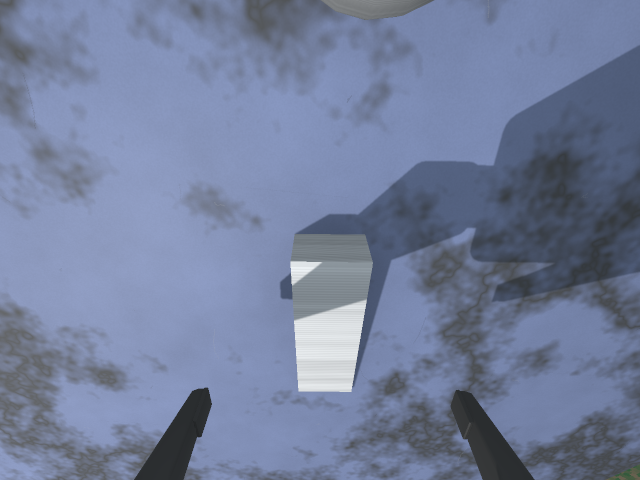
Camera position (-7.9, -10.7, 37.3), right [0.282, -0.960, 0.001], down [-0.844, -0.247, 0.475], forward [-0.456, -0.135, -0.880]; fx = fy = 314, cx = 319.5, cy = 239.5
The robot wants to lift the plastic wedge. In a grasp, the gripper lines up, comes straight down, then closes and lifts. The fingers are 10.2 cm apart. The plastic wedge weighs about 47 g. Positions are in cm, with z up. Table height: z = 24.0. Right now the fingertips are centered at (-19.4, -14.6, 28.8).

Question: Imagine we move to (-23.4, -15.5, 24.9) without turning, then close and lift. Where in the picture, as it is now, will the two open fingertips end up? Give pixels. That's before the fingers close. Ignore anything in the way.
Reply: (237, 380) and (410, 382)

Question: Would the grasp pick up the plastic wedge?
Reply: No

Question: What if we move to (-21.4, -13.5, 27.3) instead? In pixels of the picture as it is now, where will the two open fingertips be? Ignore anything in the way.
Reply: (193, 389) and (403, 391)

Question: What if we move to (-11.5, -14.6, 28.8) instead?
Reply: (242, 234) and (574, 239)

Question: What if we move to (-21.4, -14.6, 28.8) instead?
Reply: (205, 422) and (432, 424)

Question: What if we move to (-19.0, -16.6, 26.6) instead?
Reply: (267, 357) and (477, 359)

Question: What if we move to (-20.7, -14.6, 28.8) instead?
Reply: (206, 413) and (439, 415)

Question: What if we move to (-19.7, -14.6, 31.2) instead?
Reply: (188, 462) and (473, 464)
